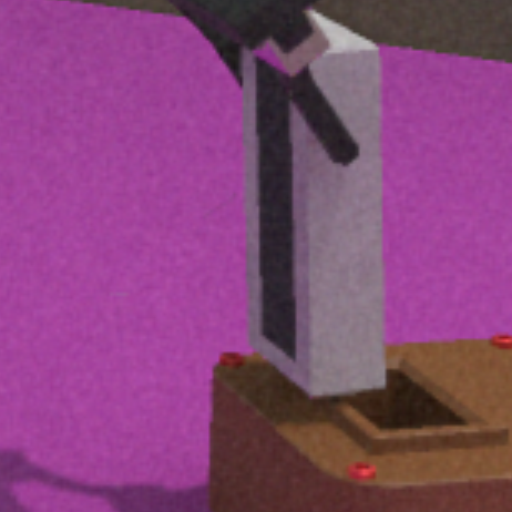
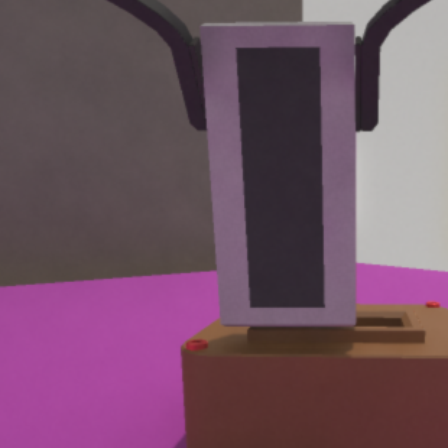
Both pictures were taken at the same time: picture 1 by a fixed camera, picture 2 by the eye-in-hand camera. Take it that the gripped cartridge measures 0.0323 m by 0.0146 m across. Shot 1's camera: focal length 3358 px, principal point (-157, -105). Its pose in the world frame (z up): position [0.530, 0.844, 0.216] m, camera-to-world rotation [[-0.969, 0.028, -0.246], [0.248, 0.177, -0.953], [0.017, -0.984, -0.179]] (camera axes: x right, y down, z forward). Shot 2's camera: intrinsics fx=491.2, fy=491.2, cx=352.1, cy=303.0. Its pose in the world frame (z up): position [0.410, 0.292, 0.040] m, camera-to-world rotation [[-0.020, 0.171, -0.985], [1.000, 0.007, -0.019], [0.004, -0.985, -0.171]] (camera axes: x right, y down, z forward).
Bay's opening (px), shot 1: (391, 393)
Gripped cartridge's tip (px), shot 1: (315, 369)
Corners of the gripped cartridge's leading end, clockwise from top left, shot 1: (254, 349), (316, 341), (379, 390), (314, 398)
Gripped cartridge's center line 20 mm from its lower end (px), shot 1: (313, 268)
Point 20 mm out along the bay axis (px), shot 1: (396, 290)
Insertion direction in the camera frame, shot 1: [-0.02, 0.98, 0.18]
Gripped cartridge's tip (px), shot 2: (292, 319)
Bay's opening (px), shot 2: (338, 318)
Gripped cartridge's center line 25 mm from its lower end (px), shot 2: (288, 219)
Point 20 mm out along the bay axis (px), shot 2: (338, 245)
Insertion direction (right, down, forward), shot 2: [0.00, 0.99, 0.17]
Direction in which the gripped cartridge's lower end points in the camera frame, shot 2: [0.00, 0.97, 0.23]
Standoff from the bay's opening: 2 mm
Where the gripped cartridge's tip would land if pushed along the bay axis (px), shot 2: (292, 326)
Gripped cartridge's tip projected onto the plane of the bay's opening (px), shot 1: (314, 378)

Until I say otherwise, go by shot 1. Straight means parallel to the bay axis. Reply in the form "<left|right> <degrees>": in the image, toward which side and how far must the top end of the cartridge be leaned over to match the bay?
right 3.4

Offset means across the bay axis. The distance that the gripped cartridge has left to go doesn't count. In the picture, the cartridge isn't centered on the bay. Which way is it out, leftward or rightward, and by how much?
Leftward, 14 mm

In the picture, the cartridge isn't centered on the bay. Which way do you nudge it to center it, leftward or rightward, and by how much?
Rightward, 14 mm

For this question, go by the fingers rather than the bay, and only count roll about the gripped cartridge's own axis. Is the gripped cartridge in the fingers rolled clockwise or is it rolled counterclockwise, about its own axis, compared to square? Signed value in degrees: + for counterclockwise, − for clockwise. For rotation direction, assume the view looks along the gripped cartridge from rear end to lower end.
0.0

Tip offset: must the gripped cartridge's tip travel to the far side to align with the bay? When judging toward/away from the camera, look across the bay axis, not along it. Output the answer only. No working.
No

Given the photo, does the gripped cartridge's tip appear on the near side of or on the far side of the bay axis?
Far side

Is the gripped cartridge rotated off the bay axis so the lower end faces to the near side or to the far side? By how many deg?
Far side, 1.1 deg

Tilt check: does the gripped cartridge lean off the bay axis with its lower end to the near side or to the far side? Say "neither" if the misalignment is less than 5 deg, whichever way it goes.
neither

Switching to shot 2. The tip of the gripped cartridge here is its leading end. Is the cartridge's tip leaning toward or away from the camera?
It's leaning away from the camera.

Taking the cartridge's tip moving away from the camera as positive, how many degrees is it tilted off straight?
3.5°
